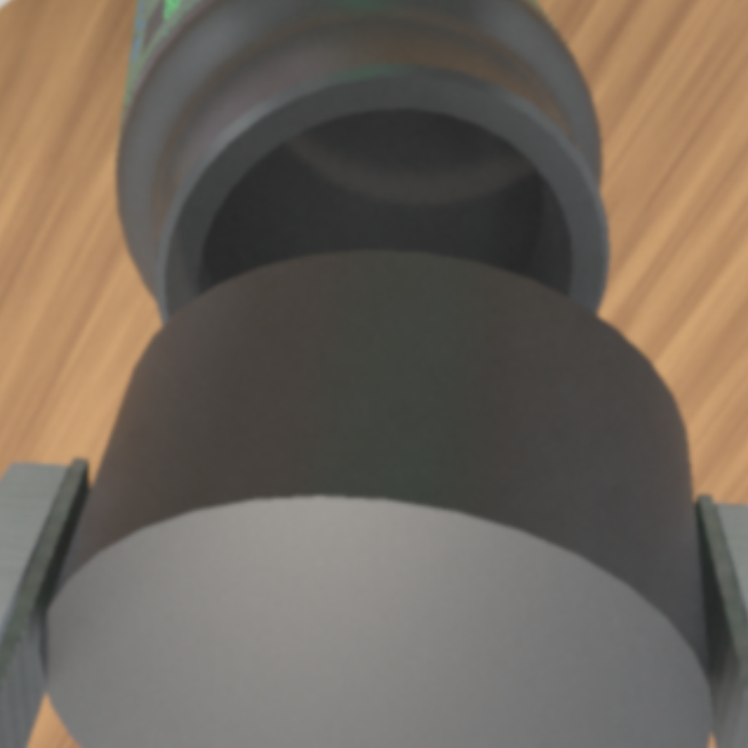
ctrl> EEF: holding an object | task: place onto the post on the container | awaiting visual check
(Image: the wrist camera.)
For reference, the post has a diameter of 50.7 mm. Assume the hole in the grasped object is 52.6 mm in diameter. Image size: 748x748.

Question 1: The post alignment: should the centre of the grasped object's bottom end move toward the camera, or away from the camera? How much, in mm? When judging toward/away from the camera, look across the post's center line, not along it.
Toward, 8.9 mm
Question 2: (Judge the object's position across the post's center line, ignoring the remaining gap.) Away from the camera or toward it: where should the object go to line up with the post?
Toward it
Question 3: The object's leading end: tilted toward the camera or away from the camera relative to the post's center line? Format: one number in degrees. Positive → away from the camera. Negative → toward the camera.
-10
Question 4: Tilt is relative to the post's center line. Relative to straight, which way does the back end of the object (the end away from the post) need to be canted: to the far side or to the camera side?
Camera side
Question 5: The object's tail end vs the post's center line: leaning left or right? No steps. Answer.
Left
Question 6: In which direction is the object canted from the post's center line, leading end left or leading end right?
Right
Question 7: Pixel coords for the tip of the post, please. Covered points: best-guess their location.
(388, 283)
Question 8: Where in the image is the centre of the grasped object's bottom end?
(402, 462)
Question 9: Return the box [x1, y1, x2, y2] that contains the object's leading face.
[125, 249, 688, 627]
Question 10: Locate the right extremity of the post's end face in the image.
(602, 232)
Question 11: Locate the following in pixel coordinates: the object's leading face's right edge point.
(689, 452)
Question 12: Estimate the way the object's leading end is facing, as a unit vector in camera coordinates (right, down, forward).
[0.09, -0.62, 0.78]
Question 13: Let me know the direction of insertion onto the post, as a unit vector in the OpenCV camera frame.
[-0.14, -0.43, 0.89]
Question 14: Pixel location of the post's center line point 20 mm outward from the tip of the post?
(414, 385)
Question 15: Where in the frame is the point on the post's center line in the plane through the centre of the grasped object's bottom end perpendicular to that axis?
(414, 384)
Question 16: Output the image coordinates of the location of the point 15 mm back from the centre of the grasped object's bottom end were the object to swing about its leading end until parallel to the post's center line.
(425, 564)
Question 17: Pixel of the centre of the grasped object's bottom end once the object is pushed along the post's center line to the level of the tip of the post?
(379, 355)
